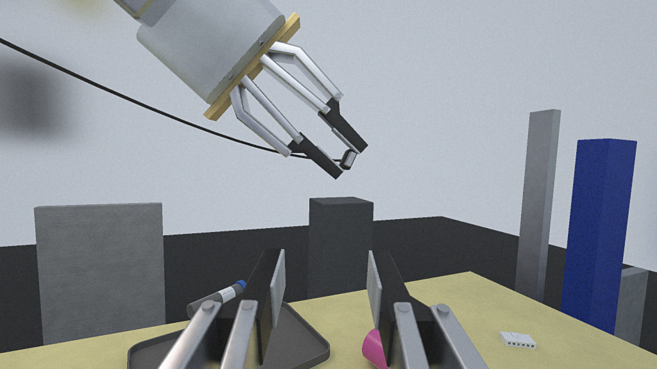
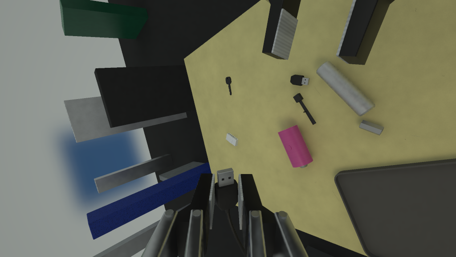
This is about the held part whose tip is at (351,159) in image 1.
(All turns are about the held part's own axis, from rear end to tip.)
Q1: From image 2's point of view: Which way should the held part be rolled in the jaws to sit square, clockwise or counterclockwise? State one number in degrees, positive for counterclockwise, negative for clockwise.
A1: -18
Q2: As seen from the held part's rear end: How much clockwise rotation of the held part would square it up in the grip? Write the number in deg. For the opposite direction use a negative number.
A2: -18
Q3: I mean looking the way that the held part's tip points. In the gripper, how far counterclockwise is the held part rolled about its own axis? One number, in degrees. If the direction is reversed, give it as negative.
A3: -18
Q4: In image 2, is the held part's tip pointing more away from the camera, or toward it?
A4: toward
